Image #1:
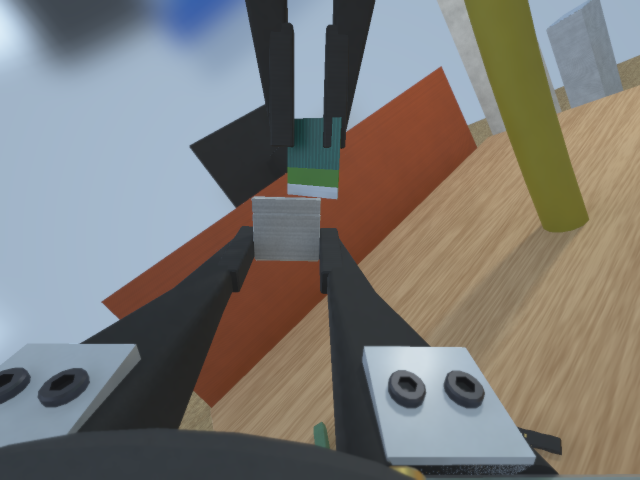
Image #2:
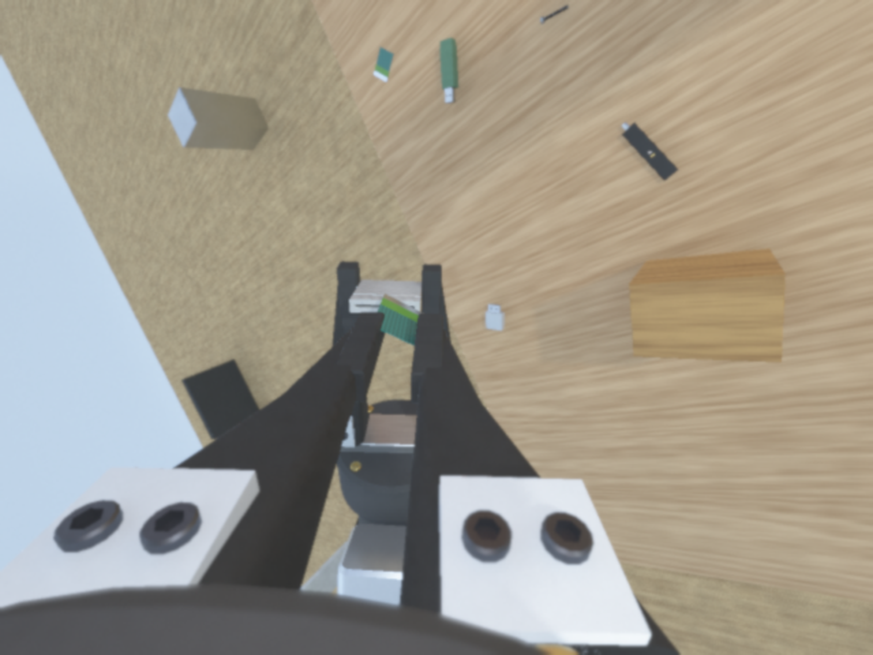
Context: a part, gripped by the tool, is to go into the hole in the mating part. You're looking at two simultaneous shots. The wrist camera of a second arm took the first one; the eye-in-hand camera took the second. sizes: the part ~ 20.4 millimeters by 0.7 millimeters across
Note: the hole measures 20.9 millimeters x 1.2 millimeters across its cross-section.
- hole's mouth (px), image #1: (286, 198)
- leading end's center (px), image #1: (311, 196)
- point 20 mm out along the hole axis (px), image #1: (286, 140)
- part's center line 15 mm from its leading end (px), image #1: (312, 153)
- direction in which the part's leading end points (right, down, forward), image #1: [-0.03, 0.95, 0.30]
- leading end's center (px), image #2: (410, 307)
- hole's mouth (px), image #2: (384, 306)
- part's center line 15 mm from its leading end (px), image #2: (407, 324)
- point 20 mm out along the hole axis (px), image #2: (376, 330)
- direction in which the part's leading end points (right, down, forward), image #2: [0.00, -0.41, 0.91]
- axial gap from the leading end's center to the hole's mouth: 0.8 mm
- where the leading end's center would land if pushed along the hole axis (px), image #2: (410, 306)
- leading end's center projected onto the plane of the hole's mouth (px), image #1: (311, 198)
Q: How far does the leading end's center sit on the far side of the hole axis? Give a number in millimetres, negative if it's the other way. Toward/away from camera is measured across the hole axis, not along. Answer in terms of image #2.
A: -2.7
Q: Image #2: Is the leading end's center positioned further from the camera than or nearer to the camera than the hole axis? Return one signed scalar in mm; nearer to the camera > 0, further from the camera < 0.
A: 2.7
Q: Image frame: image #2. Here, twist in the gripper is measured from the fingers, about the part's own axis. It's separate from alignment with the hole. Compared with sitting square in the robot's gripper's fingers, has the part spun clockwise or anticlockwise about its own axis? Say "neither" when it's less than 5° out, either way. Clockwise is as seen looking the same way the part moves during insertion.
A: clockwise
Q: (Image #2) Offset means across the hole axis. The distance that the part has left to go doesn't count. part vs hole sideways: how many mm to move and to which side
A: 8.7 mm, left
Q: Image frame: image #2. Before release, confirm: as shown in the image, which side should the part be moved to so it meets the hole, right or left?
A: Left
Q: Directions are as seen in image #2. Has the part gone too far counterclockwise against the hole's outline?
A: No
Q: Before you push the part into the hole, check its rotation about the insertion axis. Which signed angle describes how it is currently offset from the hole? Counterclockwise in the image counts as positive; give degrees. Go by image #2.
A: -27°
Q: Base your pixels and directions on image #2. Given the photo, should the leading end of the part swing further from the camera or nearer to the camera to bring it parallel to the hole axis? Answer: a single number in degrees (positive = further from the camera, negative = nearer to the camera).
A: 0
